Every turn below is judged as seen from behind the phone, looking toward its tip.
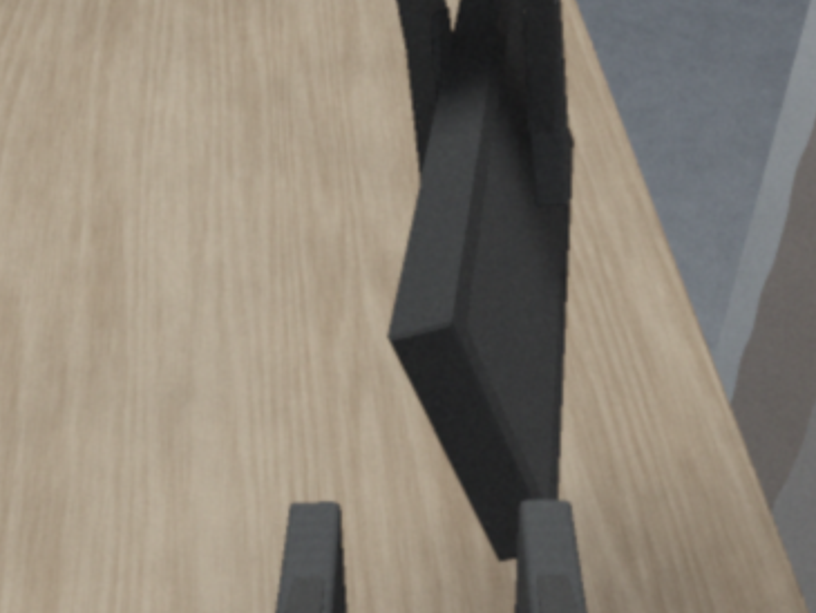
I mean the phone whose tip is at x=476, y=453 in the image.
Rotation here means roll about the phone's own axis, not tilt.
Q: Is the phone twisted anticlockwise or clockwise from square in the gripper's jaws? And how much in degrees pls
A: 13° clockwise
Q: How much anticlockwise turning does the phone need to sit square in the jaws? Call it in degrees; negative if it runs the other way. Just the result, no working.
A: 13
